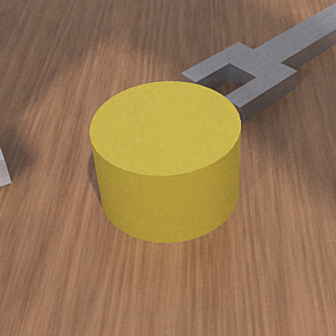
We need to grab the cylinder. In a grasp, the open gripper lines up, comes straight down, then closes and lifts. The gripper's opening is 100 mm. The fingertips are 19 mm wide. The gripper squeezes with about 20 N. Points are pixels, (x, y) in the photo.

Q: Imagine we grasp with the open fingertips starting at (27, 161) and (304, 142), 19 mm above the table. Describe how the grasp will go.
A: It's held firmly, and lifts cleanly.
